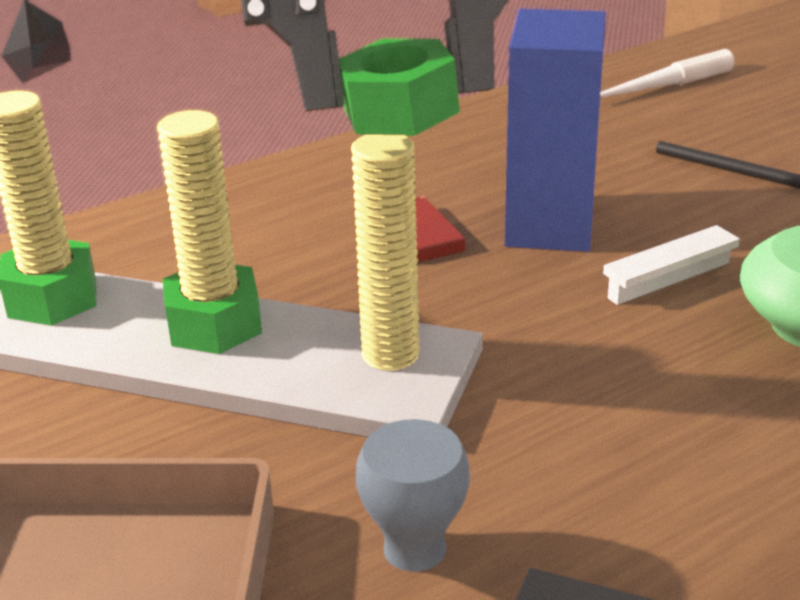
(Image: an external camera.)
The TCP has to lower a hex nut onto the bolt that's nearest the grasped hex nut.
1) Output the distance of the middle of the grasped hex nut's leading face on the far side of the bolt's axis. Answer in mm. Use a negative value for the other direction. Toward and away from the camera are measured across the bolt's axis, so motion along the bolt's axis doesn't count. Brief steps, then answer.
Leading end at [401, 112], bolt at [382, 144]
Gap along the axis ≈ 10.6 mm
Pushed straight on, it lands at [402, 144]
Its miss has a component of 0.2 px nearer to the camera
Scale that way ≈ 1.39 px/mm
Offset = 0.2 / 1.39 = 0.1 mm
Answer: -0.1
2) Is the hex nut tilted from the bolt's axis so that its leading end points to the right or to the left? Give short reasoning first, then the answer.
Leading end at [401, 112]
10 mm back along its center line: [397, 81]
If it were straight, that would be at [400, 81]
The difference has a component of 3.4 px to the left
At about 3.35 px/mm, that's 3.4 / 3.35 = 1.0 mm
Its upper end leans asin(1.0 / 10) = 6° that way, so its leading end points to the right
Answer: right
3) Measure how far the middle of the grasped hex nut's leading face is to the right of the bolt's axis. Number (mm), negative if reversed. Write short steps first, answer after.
Leading end at [401, 112], bolt at [382, 144]
Gap along the axis ≈ 10.6 mm
Pushed straight on, it lands at [402, 144]
Its miss has a component of 19.7 px to the right
Scale that way ≈ 3.25 px/mm
Offset = 19.7 / 3.25 = 6.1 mm
Answer: 6.1
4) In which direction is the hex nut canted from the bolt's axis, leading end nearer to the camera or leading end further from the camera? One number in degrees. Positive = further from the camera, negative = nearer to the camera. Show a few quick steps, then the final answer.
Leading end at [401, 112]
10 mm back along its center line: [397, 81]
If it were straight, that would be at [400, 81]
The difference has a component of 0.1 px nearer to the camera
At about 1.29 px/mm, that's 0.1 / 1.29 = 0.1 mm
Its upper end leans asin(0.1 / 10) = 1° that way, so its leading end points further from the camera
Answer: 1
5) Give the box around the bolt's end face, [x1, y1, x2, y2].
[353, 132, 412, 157]
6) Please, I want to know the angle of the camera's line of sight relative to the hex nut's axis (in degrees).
66 degrees
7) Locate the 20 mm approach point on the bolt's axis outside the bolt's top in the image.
[380, 83]
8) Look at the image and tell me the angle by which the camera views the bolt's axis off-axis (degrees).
65 degrees
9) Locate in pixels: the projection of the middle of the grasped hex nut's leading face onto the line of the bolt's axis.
[381, 112]
